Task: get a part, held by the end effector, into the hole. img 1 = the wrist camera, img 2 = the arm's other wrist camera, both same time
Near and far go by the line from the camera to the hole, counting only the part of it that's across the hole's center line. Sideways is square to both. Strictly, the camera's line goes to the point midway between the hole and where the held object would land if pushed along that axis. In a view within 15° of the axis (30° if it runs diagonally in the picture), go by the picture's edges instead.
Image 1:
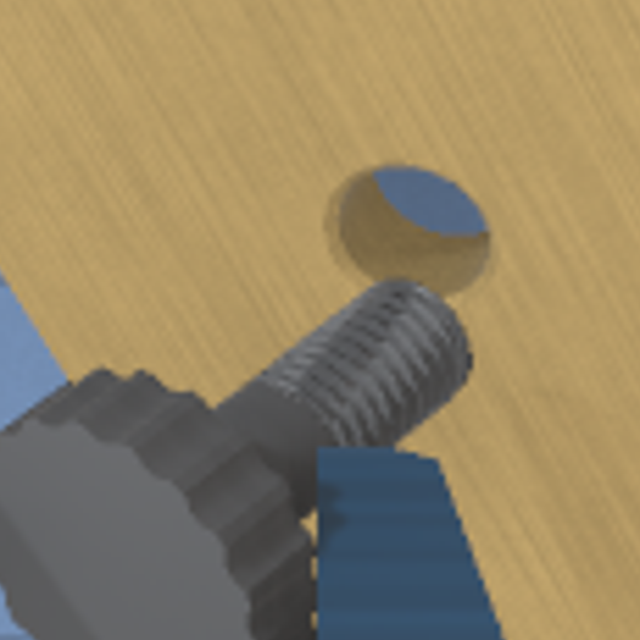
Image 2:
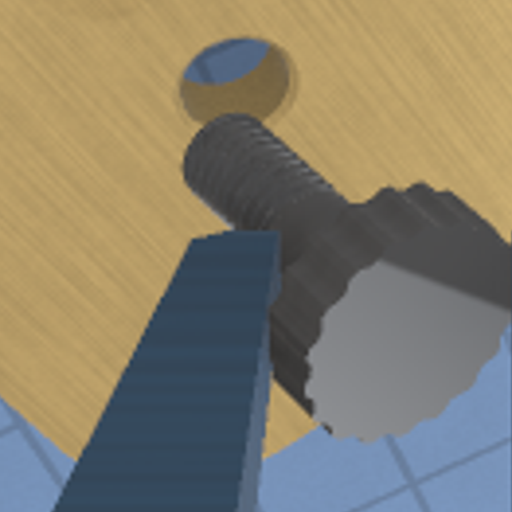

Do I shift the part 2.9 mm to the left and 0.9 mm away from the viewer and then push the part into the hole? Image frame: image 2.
No. That move goes the wrong way. Tilt the part's back end 19° to the left and 5° toward the viewer, pivoting on its tip. Move the part 2.9 mm to the right and 0.9 mm away from the viewer. Then slide it straight in.
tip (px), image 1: (418, 336)
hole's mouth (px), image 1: (410, 240)
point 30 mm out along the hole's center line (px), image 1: (246, 555)
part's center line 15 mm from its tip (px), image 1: (254, 467)
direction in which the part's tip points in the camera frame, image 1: [0.60, -0.45, 0.66]
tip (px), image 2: (222, 153)
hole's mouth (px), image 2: (237, 89)
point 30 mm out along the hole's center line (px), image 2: (322, 317)
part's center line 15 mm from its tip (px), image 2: (325, 249)
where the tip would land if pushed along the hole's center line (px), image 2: (201, 92)
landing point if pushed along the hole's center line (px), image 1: (459, 253)
